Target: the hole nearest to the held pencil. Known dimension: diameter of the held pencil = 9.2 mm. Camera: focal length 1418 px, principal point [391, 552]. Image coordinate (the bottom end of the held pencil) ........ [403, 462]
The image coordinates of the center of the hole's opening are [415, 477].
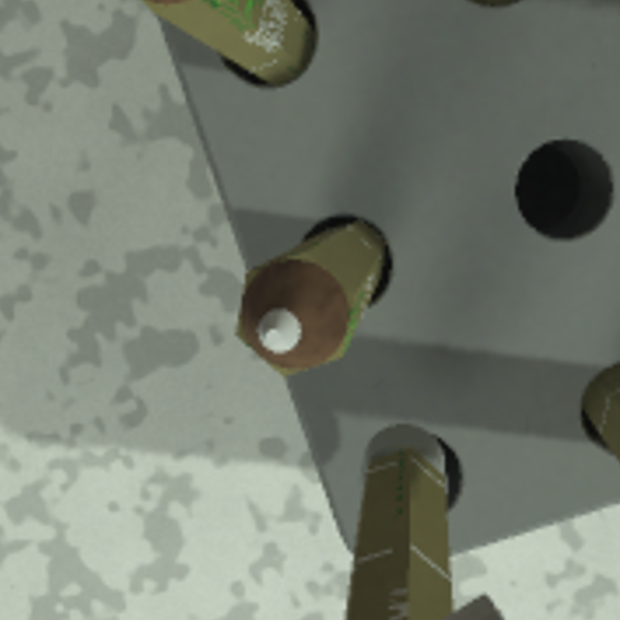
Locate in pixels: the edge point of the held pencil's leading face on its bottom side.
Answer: [403, 492]
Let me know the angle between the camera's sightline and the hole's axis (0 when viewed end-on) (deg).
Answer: 12
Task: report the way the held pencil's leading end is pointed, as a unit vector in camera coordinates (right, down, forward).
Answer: [0.02, -0.31, 0.95]
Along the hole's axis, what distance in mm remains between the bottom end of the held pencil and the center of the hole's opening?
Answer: Unclear when looking along the axis: roughly 8 to 26 mm. A look from the side would settle it.
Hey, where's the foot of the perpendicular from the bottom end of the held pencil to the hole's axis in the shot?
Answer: [415, 496]
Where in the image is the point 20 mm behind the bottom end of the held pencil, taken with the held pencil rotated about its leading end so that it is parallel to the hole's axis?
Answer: [400, 501]
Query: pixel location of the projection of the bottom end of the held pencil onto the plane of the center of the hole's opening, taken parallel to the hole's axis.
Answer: [405, 444]
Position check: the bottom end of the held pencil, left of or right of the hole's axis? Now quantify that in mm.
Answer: 1 mm left
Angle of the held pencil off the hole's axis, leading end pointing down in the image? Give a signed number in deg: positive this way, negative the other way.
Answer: -3
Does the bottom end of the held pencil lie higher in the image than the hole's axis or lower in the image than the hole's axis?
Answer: Higher
